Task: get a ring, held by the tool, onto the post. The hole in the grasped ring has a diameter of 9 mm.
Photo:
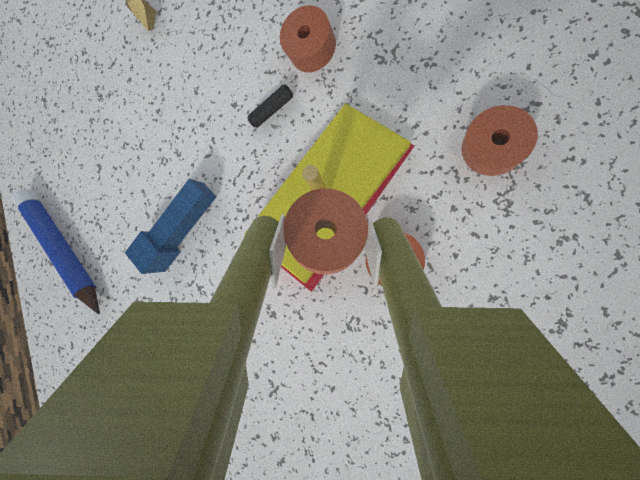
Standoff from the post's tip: 8.1 mm
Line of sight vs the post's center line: 26°
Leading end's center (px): (325, 237)
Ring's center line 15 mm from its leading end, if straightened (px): (319, 230)
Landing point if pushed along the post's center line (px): (328, 240)
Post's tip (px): (310, 172)
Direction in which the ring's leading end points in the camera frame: [0.01, 0.19, 0.98]
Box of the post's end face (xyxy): [302, 165, 318, 180]

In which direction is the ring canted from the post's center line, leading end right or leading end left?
Left

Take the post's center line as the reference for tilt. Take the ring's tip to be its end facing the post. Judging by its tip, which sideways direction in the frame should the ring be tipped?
Right

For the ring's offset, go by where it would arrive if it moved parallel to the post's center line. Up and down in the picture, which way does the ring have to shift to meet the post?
Up
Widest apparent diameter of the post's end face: 16 px
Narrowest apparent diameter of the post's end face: 15 px
